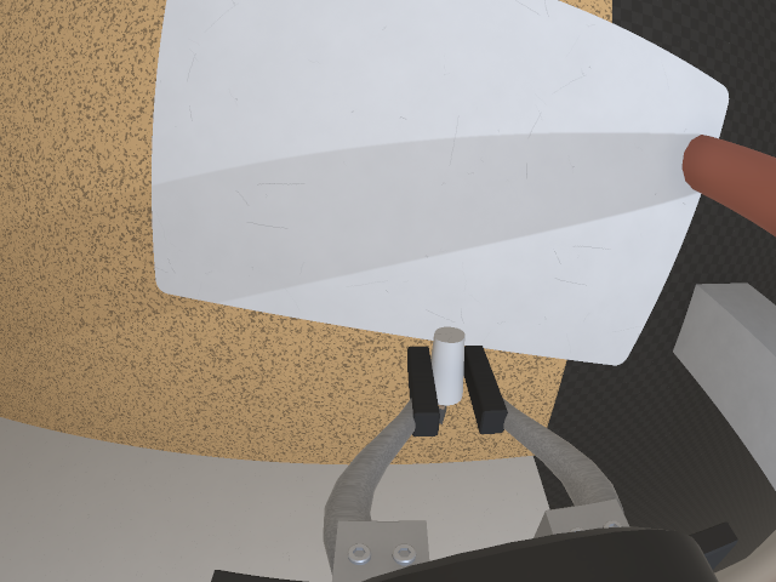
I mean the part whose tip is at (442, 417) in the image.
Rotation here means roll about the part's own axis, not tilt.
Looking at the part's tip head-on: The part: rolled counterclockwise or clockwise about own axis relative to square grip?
Counterclockwise
